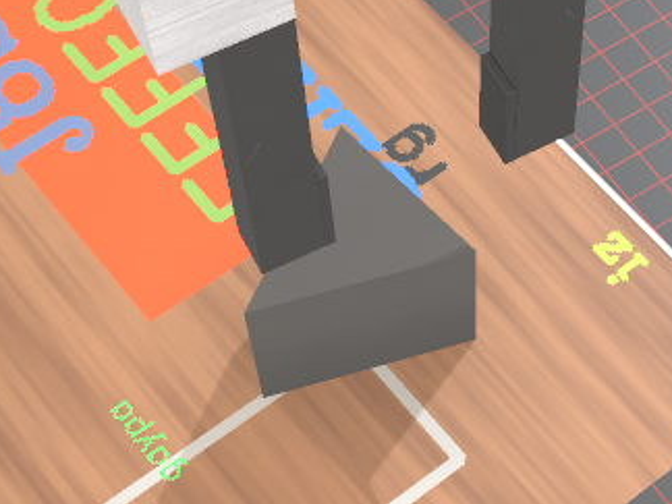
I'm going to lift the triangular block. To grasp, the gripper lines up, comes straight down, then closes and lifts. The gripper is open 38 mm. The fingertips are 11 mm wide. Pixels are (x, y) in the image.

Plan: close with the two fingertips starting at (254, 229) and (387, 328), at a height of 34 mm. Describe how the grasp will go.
It's held firmly, and lifts cleanly.
